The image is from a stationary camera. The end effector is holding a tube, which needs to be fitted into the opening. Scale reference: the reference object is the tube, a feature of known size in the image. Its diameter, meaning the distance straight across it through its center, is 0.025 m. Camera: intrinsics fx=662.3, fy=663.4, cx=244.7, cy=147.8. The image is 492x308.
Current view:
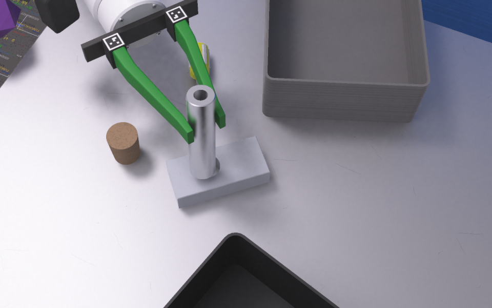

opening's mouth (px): x=207, y=165
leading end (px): x=202, y=168
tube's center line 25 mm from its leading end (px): x=202, y=152
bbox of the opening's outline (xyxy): [194, 154, 220, 177]
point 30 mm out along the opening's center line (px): x=206, y=151
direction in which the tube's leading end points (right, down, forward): [-0.03, 0.62, 0.79]
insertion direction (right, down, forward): [-0.02, 0.48, 0.88]
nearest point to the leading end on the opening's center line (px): x=206, y=161
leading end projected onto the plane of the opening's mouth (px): x=202, y=173
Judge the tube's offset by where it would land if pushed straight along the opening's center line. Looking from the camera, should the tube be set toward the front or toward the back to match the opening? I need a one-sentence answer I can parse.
It should be set toward the back.
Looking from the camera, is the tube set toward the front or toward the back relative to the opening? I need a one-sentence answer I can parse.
It is set toward the front.
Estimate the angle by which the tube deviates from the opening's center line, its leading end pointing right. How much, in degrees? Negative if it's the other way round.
-1.8
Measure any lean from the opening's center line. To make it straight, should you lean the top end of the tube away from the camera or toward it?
toward
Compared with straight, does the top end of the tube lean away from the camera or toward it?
away
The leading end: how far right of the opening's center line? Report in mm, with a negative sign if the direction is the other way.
-4.6
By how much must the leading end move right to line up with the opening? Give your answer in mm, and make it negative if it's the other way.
4.6
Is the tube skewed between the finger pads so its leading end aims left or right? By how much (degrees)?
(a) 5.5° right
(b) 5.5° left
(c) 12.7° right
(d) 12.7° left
b
